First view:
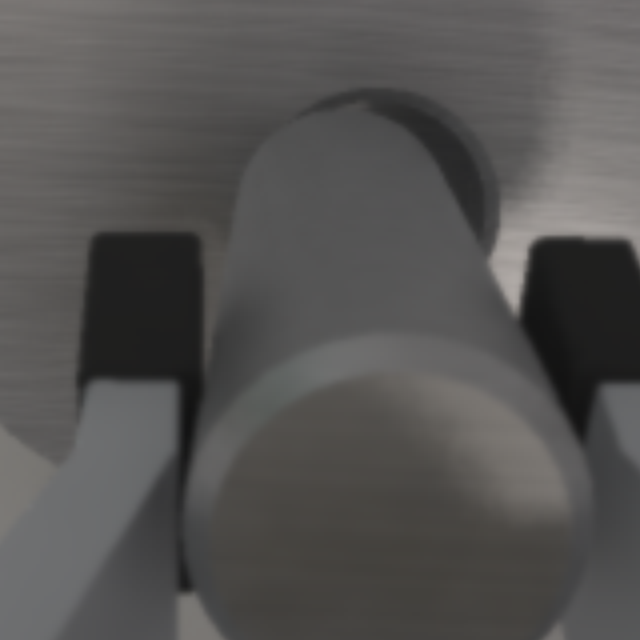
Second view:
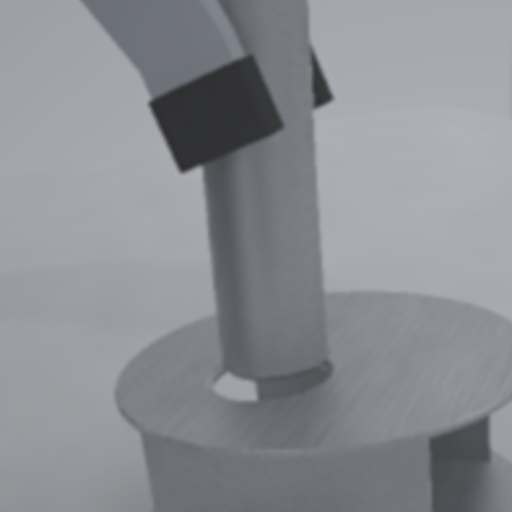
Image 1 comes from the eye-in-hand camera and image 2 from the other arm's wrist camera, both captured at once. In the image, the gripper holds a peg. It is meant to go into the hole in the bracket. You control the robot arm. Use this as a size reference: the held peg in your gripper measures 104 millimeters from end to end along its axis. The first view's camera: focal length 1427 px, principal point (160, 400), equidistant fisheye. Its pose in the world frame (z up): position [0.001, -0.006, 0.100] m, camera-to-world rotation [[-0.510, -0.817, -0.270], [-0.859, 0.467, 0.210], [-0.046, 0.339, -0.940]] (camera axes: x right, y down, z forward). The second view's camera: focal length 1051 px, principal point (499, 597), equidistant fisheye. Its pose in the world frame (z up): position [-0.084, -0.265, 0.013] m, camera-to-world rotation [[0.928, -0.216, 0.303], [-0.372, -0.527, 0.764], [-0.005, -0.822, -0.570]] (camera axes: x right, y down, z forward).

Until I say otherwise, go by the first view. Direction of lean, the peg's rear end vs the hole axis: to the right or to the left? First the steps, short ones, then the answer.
Tip at (342, 211)
50 mm back along its center line: (358, 317)
If it were straight, that would be at (379, 314)
The difference has a component of 20.3 px to the left
At about 9.57 px/mm, that's 20.3 / 9.57 = 2.1 mm
Its rear end leans asin(2.1 / 50) = 2° that way, so its tip points to the right
Answer: Left
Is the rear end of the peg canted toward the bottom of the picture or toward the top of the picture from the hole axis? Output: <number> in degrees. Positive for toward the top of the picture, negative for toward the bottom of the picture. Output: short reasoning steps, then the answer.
Tip at (342, 211)
50 mm back along its center line: (358, 317)
If it were straight, that would be at (379, 314)
The difference has a component of 3.6 px toward the bottom of the picture
At about 9.27 px/mm, that's 3.6 / 9.27 = 0.4 mm
Its rear end leans asin(0.4 / 50) = 0° that way
Answer: 0
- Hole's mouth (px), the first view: (376, 213)
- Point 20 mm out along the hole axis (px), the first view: (392, 247)
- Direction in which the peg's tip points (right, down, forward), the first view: [0.09, -0.35, 0.93]
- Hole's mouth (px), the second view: (269, 374)
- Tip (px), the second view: (276, 365)
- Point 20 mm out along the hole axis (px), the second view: (261, 304)
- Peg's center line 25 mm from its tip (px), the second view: (267, 277)
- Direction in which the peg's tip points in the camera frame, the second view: [0.01, 0.85, 0.53]
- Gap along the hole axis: 0.7 mm
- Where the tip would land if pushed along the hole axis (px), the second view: (276, 367)
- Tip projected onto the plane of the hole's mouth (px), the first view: (341, 210)
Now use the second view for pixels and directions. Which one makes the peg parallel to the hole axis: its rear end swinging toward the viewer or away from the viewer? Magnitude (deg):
2 degrees toward
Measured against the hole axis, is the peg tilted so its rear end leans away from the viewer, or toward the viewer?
Away
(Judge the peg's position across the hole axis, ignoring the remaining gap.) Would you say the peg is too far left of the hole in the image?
No
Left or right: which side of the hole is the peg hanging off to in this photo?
right
